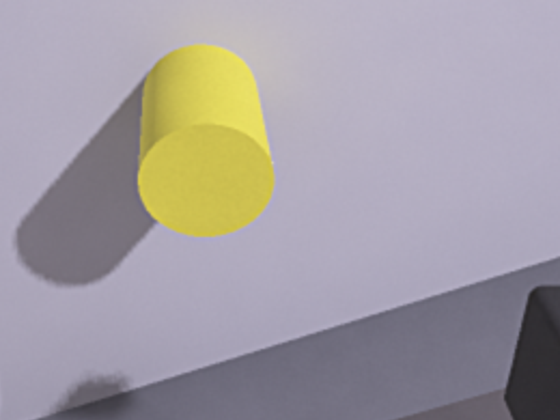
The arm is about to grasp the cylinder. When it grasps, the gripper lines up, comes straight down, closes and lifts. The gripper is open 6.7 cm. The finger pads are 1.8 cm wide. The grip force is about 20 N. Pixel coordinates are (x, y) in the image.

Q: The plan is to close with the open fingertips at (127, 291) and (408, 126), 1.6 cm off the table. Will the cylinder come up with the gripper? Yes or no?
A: No
